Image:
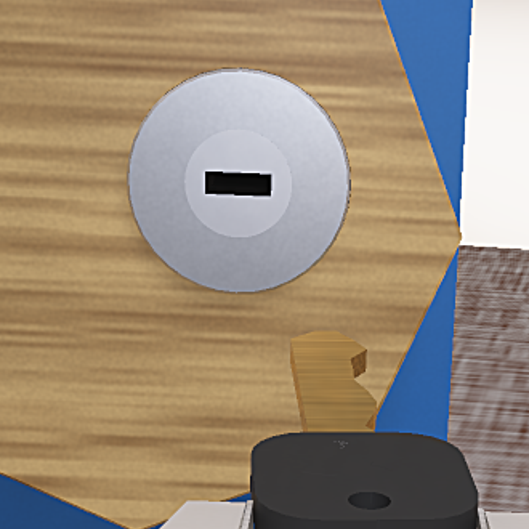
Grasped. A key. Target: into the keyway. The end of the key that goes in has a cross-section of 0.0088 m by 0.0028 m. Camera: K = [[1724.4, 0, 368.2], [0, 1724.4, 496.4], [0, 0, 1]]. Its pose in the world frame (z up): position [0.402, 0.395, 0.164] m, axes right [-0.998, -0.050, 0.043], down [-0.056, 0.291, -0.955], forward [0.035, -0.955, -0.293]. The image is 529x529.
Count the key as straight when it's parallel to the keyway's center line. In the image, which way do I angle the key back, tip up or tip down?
Tip down

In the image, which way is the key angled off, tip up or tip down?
Tip up

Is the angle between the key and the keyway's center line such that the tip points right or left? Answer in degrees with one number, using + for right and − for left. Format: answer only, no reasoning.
-5.9

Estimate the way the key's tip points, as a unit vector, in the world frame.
[0.16, -0.98, 0.12]

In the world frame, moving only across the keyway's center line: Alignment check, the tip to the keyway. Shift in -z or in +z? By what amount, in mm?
+z, 13.9 mm

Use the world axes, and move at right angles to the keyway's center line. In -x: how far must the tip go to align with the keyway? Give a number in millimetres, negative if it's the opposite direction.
-13.3

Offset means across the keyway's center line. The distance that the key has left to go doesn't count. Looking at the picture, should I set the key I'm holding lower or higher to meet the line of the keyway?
higher

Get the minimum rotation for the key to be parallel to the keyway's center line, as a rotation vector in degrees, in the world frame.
[7, 0, -6]
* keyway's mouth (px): (238, 183)
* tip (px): (325, 341)
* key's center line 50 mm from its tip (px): (368, 517)
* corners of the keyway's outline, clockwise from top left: (205, 171), (271, 174), (271, 196), (205, 193)
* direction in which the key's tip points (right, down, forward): [-0.10, -0.41, 0.91]

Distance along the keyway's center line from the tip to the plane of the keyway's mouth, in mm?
Unclear from nearly end-on: probably 21 to 46 mm. A look from the side would help.
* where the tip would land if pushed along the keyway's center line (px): (331, 288)
